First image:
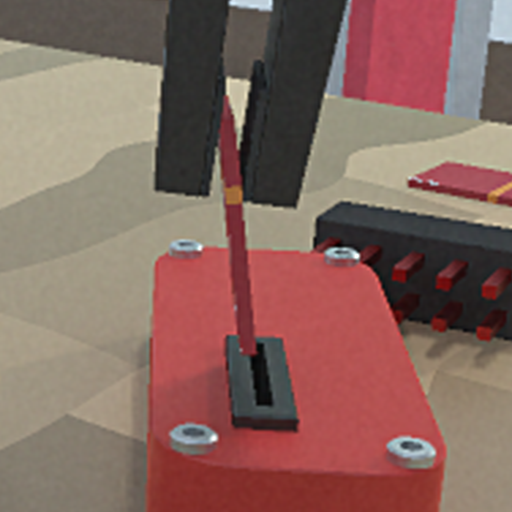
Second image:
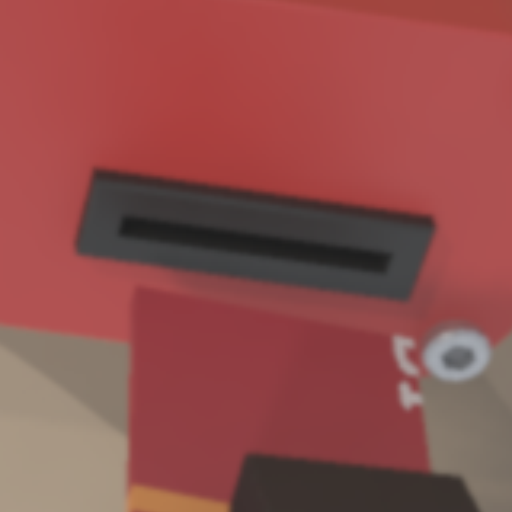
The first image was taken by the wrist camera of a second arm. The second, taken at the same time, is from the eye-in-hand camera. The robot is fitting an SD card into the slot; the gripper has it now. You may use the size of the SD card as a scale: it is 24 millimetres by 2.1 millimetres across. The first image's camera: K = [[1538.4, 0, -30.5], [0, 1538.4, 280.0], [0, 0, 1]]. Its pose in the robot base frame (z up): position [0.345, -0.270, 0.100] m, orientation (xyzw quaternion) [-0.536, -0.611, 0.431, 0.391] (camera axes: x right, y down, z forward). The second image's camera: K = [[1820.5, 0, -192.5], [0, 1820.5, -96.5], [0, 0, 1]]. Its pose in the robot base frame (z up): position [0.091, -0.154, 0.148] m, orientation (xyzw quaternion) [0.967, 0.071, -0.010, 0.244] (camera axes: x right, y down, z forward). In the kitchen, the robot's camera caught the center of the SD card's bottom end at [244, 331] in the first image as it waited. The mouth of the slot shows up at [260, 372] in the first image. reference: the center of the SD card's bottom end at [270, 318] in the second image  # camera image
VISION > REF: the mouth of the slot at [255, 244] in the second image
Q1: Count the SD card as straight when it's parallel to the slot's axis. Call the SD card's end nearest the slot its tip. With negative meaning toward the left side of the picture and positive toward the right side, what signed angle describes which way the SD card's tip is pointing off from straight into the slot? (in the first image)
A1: +9.3°
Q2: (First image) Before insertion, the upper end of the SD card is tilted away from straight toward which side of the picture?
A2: Left
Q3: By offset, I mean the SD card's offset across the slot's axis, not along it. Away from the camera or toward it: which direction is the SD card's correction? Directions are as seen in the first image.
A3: Away from the camera.
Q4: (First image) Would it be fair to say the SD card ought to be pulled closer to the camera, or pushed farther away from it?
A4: pushed
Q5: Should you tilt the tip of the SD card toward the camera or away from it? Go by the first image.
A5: away
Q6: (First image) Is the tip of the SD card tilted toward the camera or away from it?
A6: toward
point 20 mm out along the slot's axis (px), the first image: [271, 238]
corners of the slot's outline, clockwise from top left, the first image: [247, 341], [263, 342], [274, 406], [256, 405]
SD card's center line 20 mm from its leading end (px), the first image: [231, 192]
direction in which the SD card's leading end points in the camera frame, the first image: [0.13, 0.97, 0.22]
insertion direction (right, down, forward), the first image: [-0.02, 0.95, 0.32]
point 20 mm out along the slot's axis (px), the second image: [295, 405]
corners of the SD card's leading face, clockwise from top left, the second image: [135, 283], [412, 338], [405, 354], [130, 299]
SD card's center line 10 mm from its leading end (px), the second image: [276, 412]
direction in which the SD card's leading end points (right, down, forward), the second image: [0.15, -0.59, 0.80]
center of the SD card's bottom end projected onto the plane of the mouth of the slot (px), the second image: [258, 269]
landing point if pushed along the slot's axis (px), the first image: [241, 373]
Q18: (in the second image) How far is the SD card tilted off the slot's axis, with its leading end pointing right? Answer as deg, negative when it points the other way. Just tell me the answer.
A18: 8.0
